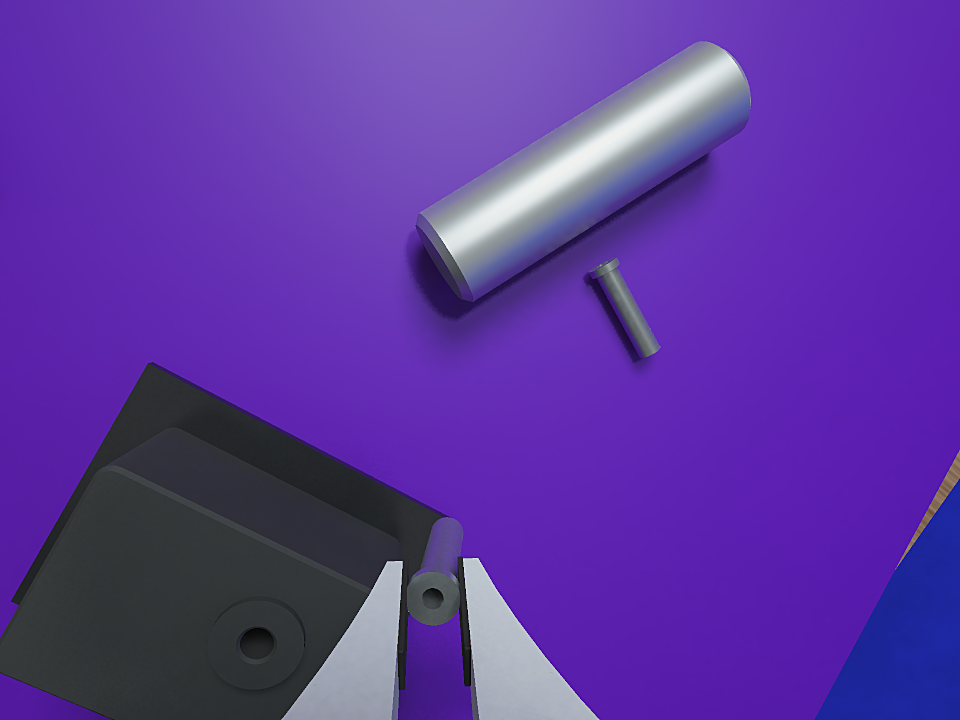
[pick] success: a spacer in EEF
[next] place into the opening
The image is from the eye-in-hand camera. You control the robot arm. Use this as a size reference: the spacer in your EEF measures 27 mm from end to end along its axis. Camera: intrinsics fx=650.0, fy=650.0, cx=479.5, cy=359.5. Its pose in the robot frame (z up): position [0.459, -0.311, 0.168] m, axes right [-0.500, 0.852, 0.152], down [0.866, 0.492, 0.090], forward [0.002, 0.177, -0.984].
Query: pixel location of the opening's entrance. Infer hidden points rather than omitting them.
(256,645)
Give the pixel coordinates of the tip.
(447,532)
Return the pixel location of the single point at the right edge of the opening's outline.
(273,645)
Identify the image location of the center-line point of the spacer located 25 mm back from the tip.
(434,591)
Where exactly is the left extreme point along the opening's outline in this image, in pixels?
(239,644)
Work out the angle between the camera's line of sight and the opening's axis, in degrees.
29°
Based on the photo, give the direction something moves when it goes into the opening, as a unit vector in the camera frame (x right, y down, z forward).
[-0.15, -0.09, 0.98]
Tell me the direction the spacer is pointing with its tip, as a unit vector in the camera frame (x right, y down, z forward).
[0.03, -0.09, 1.00]
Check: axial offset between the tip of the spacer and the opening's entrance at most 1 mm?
No
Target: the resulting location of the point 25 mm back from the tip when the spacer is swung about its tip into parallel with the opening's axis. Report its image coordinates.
(464,590)
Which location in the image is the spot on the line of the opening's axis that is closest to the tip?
(248,669)
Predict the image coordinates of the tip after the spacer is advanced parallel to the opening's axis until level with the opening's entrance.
(443,518)
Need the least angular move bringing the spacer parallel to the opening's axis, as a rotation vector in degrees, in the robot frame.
[-9, -5, 0]
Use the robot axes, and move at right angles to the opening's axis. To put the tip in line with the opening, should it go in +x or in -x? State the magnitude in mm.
+x, 39.5 mm
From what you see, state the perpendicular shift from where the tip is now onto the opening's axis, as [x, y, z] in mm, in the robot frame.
[39.5, -20.0, 0.0]
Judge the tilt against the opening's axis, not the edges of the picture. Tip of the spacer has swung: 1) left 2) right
2
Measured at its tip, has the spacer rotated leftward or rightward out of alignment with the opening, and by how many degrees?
Rightward, 10°
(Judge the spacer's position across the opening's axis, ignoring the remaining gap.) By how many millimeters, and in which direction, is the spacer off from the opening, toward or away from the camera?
28.1 mm toward the camera
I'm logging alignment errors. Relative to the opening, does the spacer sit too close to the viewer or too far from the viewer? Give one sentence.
It sits too close to the viewer.
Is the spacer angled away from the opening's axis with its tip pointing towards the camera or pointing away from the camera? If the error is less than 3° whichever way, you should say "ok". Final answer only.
ok
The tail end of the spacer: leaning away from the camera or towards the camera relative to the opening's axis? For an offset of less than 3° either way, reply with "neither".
neither
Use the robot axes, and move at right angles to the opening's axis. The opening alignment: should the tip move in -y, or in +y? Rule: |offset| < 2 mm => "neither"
-y
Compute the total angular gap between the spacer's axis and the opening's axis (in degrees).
10°
